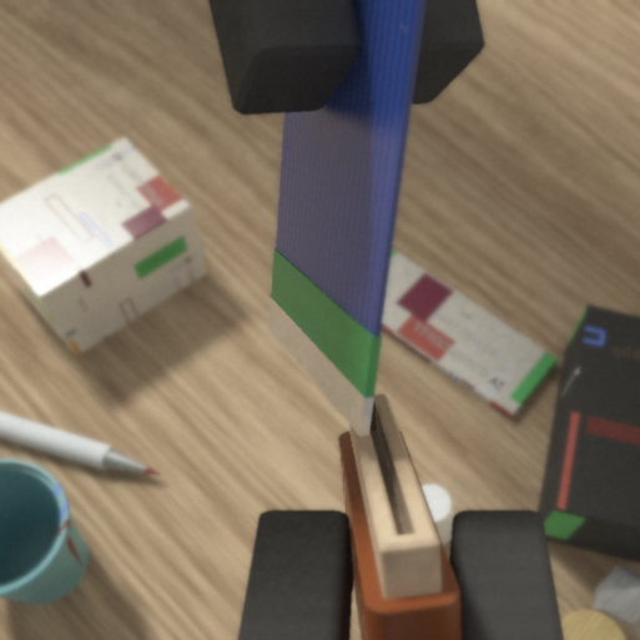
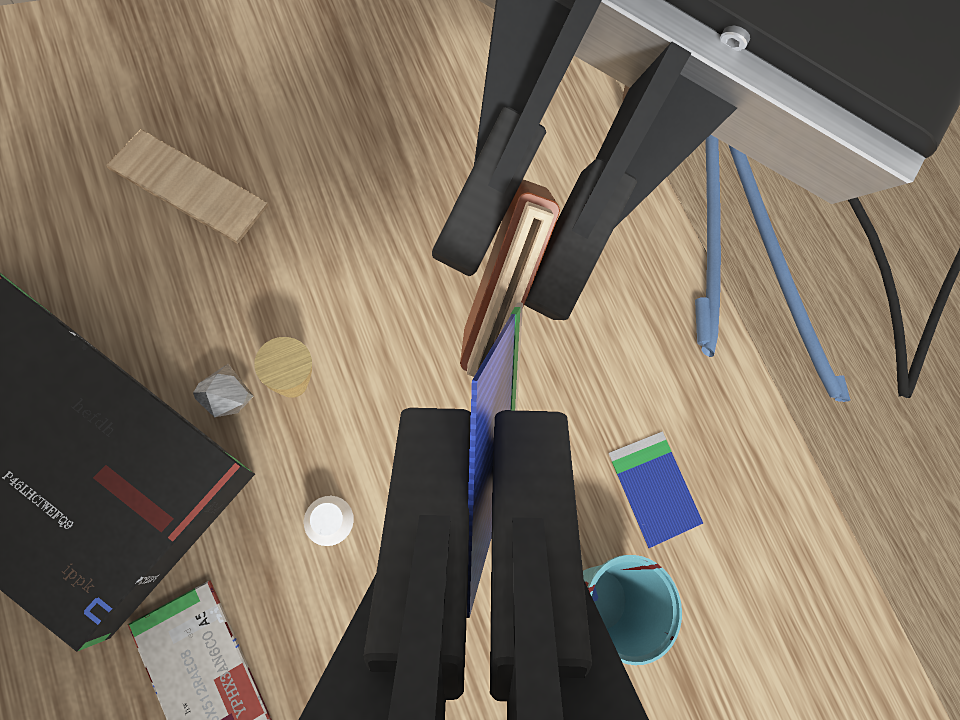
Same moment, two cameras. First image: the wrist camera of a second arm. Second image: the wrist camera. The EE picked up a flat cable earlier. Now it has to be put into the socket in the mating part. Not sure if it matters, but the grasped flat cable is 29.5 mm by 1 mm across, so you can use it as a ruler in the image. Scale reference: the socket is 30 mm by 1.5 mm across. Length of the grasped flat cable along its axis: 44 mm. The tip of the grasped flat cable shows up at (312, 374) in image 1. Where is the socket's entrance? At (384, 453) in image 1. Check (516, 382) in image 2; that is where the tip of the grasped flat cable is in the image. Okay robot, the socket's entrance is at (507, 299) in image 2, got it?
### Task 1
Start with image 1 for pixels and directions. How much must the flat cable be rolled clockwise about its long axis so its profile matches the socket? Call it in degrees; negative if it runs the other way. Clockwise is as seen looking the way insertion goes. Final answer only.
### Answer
18

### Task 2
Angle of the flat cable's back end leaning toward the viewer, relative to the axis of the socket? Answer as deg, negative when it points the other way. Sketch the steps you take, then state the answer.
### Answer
If it were straight, the flat cable would be seen about 71° from end-on
It's seen about 67° from end-on
Its back end leans 71 - 67 = 4° toward the viewer, so its leading end points away from the viewer
=> 4

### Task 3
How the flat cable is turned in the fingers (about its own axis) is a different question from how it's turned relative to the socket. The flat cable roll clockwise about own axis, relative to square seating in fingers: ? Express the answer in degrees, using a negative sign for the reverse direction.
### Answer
1

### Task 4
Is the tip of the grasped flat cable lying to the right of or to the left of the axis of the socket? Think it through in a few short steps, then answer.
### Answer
Leading end at (312, 374), socket at (384, 453)
Gap along the axis ≈ 4.4 mm
Pushed straight in, it lands at (316, 410)
Its miss has a component of 63.5 px to the left
Scale that way ≈ 9.47 px/mm
Offset = 63.5 / 9.47 = 6.7 mm
=> Left

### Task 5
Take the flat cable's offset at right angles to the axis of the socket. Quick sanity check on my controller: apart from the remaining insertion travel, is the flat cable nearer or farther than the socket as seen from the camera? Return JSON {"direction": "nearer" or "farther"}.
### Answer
{"direction": "farther"}

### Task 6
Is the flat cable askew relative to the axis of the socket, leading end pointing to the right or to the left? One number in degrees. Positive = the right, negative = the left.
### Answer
-11
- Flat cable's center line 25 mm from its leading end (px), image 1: (334, 132)
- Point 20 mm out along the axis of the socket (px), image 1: (369, 246)
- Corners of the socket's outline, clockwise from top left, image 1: (362, 399), (374, 398), (415, 531), (397, 533)
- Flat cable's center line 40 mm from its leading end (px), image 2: (477, 487)
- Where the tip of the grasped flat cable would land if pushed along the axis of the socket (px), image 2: (515, 372)
